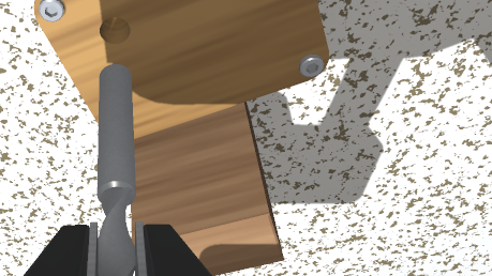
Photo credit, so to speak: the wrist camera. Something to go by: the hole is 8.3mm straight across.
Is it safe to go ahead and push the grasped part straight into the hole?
Yes. It's lined up and straight, so slide it straight in.
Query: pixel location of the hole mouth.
(114, 30)
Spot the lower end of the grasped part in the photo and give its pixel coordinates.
(115, 75)
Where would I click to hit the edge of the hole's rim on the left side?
(99, 31)
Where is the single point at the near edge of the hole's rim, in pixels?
(114, 17)
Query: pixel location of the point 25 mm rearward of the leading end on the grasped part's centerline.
(116, 142)
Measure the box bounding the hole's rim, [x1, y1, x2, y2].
[99, 17, 130, 44]
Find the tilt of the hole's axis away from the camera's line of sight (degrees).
32
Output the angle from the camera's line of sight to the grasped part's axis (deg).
35
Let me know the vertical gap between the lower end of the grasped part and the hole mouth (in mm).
20.6
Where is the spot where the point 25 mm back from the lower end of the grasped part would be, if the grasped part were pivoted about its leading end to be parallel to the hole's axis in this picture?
(116, 142)
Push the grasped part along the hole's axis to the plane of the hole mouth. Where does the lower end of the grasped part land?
(114, 30)
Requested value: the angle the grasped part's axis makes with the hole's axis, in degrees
0
